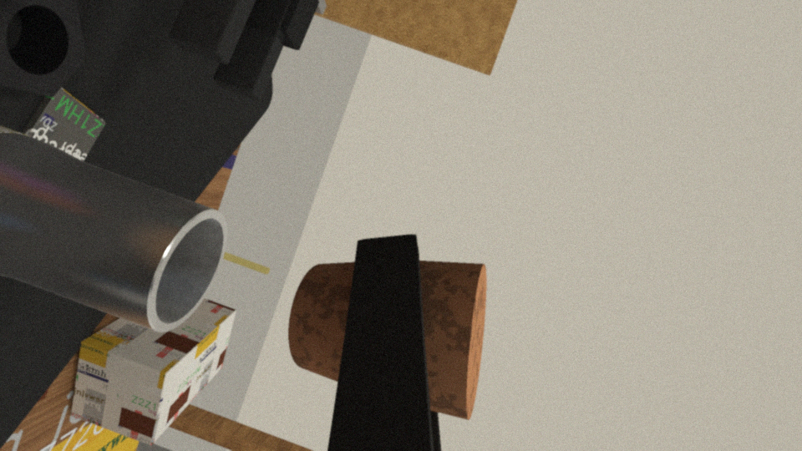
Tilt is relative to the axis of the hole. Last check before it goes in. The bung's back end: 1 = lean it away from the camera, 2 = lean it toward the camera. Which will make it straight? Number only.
1
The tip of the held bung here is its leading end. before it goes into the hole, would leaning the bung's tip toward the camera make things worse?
no
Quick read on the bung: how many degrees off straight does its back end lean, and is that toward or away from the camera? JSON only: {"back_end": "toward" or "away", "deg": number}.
{"back_end": "toward", "deg": 18.2}
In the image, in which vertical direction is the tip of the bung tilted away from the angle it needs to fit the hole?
Down
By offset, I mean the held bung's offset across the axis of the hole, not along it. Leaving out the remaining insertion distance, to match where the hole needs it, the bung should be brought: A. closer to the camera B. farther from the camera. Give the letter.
B
